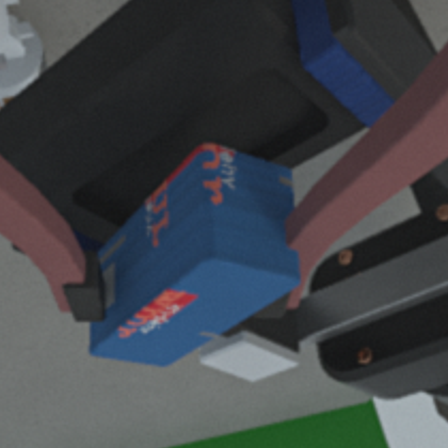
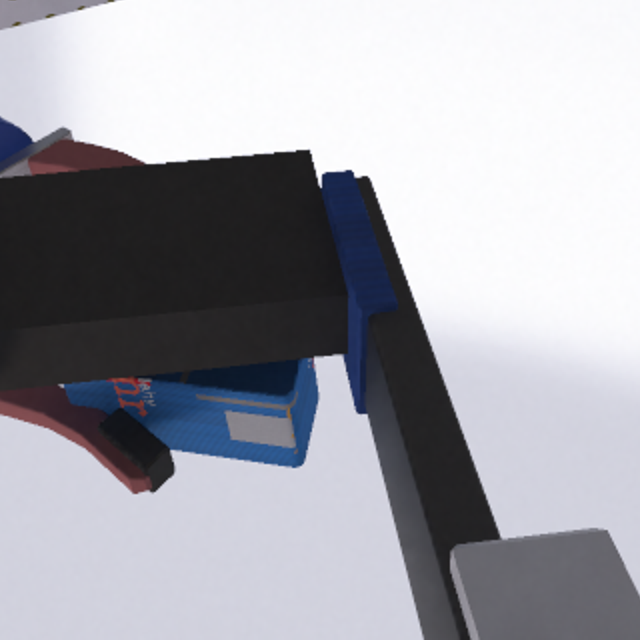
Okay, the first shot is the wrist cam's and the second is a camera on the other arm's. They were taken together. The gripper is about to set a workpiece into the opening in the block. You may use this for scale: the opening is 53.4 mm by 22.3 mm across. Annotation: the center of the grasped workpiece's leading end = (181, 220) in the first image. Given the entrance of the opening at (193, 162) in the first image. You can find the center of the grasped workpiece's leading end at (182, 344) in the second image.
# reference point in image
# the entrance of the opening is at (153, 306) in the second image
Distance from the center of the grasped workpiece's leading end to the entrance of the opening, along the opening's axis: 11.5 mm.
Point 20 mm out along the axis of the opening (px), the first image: (201, 248)
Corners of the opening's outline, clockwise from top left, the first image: (63, 198), (268, 61), (336, 123), (138, 236)
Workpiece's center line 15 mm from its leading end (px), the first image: (182, 289)
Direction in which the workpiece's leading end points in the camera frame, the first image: [-0.03, -0.95, 0.32]
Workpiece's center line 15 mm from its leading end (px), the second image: (195, 393)
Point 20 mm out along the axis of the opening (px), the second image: (164, 374)
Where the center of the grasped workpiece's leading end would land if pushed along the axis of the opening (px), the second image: (177, 304)
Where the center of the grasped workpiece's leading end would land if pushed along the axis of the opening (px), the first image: (176, 173)

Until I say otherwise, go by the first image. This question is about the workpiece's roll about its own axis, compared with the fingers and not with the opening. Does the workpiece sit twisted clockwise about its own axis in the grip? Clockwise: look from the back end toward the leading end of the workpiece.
Yes

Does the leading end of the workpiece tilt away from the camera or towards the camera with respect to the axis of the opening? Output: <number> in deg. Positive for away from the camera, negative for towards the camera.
-4

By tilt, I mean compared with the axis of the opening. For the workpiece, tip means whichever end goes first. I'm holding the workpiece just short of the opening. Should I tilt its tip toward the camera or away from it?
Away from the camera.

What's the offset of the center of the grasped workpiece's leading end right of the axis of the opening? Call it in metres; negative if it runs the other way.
-0.0035

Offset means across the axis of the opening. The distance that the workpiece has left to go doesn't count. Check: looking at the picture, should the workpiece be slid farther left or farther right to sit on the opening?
Farther right

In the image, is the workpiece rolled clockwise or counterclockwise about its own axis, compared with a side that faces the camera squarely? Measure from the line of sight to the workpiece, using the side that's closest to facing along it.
Clockwise

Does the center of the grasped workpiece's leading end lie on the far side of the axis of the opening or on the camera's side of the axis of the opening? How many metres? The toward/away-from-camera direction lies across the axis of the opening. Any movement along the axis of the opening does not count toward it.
0.0030 m to the far side

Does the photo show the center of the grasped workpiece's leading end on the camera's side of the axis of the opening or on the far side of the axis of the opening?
Far side

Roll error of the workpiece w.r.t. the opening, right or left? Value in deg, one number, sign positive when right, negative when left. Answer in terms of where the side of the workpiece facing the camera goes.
-20

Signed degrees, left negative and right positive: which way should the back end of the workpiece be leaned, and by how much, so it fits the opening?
+3°
